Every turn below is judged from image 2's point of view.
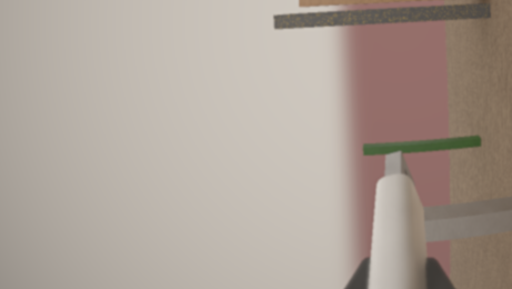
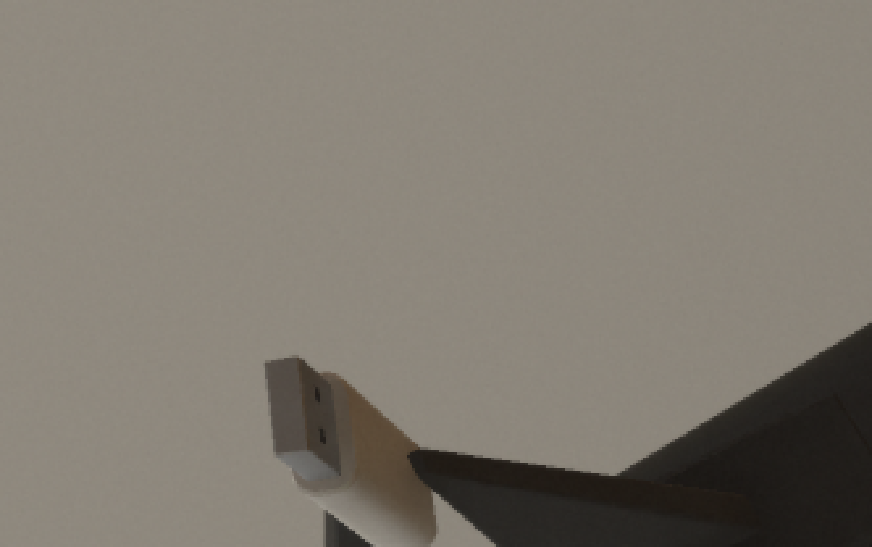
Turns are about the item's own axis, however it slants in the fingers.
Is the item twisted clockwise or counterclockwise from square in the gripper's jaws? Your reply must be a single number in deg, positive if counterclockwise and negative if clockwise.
-18
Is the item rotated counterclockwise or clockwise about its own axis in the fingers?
Clockwise
